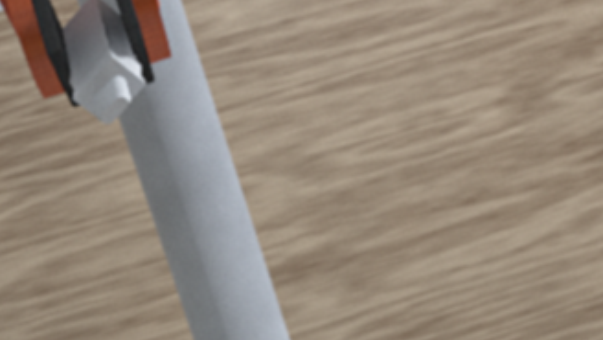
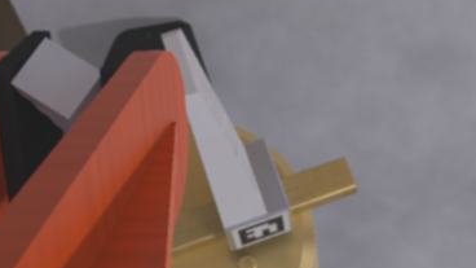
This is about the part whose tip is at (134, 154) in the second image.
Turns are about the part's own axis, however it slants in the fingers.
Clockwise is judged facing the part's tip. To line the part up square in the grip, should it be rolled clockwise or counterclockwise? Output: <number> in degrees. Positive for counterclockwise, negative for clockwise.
-31
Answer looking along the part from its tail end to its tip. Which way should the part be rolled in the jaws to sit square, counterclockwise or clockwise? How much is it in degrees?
Counterclockwise, 31°
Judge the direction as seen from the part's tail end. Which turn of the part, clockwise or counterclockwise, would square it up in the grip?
Counterclockwise
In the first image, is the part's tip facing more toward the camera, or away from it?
Toward
